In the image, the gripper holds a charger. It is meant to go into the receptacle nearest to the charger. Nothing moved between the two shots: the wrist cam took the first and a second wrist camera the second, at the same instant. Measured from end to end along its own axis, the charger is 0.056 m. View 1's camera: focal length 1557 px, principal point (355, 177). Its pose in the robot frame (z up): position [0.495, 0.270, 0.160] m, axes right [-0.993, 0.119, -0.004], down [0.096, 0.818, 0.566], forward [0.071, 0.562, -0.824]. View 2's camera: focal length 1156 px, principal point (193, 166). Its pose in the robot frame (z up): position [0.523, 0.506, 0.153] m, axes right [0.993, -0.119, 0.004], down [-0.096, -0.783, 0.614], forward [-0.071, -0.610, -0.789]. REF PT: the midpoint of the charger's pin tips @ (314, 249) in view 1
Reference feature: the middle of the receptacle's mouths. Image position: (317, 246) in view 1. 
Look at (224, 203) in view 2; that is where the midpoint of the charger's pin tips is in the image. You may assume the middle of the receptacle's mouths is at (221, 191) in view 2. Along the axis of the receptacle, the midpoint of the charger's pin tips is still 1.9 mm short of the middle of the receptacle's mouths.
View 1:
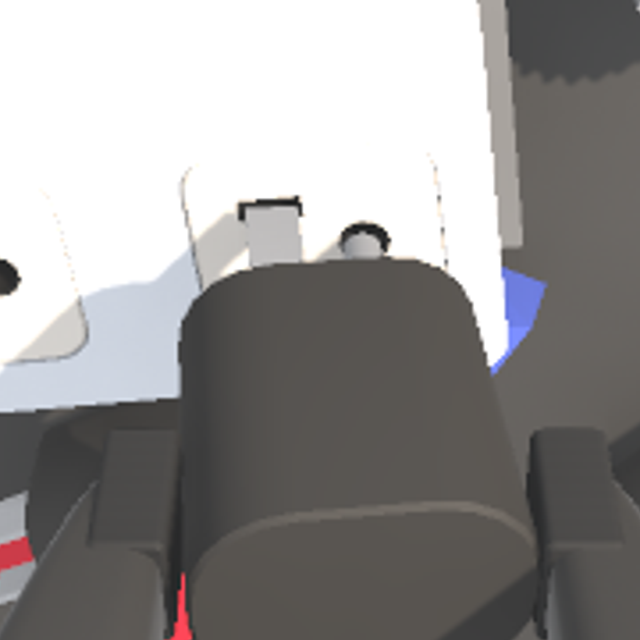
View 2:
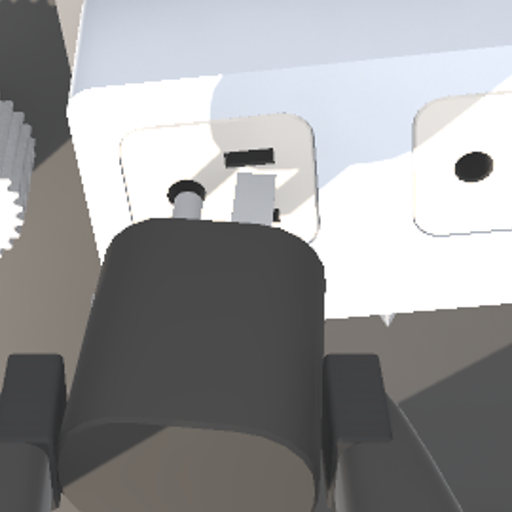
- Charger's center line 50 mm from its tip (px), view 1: (359, 555)
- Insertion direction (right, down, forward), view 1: [0.00, -0.57, 0.82]
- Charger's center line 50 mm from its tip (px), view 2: (190, 448)
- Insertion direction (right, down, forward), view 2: [0.00, -0.61, 0.79]
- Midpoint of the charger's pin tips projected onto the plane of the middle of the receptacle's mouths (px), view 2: (224, 195)
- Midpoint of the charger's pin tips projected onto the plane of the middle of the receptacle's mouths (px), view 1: (314, 240)
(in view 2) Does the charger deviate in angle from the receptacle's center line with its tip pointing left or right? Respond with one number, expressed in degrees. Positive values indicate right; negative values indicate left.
7
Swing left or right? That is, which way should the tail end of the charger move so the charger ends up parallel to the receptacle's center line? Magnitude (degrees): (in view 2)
Right, 7°
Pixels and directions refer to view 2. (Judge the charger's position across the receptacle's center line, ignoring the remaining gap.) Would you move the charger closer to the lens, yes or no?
Yes
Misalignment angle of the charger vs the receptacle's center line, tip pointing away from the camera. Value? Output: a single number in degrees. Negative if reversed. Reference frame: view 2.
0
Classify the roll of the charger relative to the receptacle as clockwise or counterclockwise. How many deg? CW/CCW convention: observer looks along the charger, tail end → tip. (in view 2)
Clockwise, 7°
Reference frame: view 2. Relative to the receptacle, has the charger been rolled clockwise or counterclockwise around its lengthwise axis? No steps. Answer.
Clockwise
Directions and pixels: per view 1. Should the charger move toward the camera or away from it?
away
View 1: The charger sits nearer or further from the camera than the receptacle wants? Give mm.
Nearer, 1.0 mm.
